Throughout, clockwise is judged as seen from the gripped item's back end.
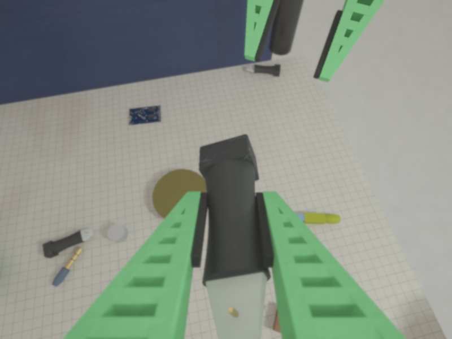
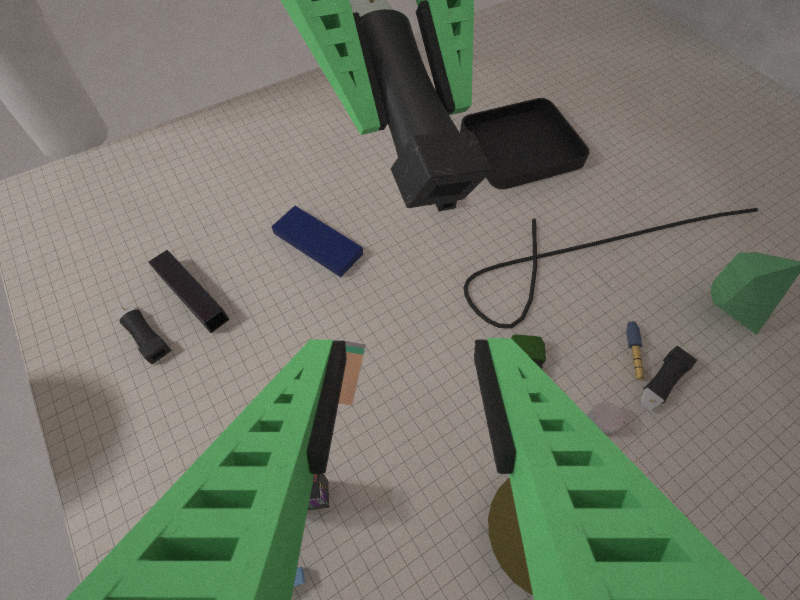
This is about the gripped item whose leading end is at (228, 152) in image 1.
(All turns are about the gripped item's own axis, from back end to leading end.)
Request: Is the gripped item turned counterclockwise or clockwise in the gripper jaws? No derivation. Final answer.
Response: Counterclockwise
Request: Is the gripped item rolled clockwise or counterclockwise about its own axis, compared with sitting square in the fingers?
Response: Counterclockwise
